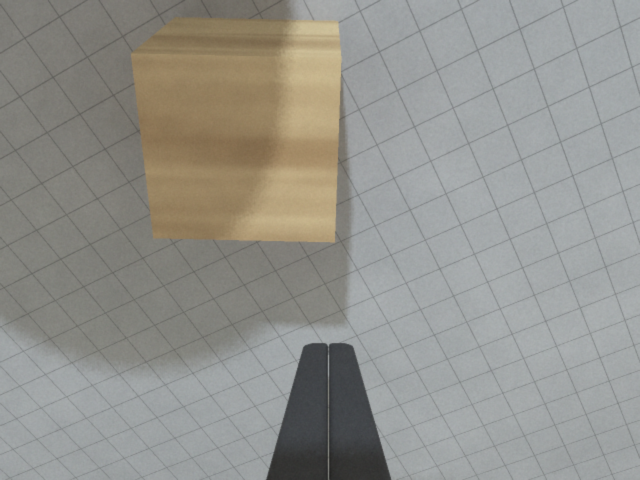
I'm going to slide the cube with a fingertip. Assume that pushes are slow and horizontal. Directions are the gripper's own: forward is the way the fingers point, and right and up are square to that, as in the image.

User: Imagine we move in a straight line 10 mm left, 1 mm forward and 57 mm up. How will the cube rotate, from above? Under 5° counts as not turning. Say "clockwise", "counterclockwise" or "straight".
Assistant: counterclockwise
